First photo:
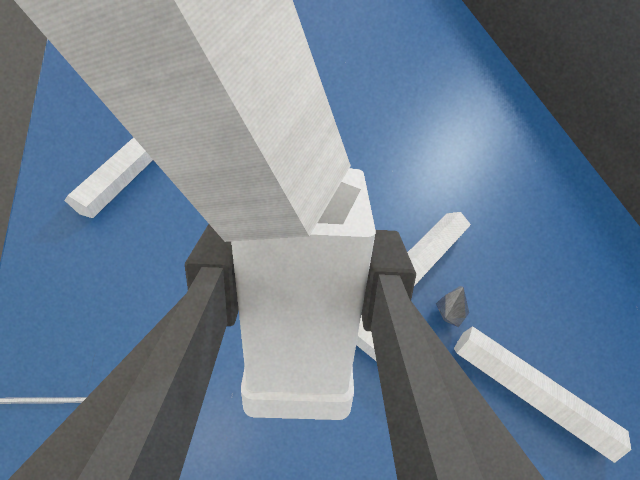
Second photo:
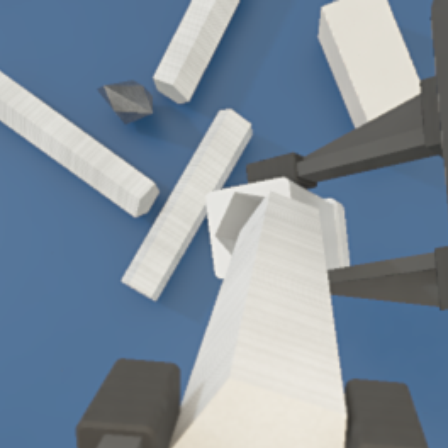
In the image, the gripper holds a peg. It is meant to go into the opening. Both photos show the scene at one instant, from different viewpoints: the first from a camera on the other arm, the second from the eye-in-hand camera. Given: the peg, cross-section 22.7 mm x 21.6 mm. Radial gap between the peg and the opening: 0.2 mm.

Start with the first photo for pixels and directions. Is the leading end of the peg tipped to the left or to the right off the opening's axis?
Right

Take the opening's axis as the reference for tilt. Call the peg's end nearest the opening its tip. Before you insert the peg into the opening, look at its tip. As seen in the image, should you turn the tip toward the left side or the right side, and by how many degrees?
The left side, 22.2 degrees

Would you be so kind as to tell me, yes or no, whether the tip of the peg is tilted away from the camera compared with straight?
Yes

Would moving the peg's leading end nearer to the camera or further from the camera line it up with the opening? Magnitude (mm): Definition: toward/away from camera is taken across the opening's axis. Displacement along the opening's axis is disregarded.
12.2 mm further

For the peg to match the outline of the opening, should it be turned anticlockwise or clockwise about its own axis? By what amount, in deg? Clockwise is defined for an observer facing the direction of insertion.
12.1 degrees anticlockwise

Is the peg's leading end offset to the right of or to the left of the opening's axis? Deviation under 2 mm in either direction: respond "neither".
Left
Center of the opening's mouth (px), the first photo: (305, 195)
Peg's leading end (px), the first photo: (280, 190)
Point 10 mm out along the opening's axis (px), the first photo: (307, 147)
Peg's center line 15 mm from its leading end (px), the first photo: (234, 112)
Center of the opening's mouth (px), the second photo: (251, 229)
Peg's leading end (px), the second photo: (282, 233)
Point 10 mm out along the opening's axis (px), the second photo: (237, 225)
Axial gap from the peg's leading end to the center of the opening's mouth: 7.7 mm
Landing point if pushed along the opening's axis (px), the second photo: (291, 236)
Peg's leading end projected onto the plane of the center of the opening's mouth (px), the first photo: (280, 229)

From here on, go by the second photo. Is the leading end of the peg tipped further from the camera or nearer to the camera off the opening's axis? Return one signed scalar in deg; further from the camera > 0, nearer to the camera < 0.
+23.1

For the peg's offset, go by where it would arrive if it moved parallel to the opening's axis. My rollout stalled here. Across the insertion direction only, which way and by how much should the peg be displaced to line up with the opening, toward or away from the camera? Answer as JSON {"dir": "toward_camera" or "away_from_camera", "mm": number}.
{"dir": "away_from_camera", "mm": 12.9}
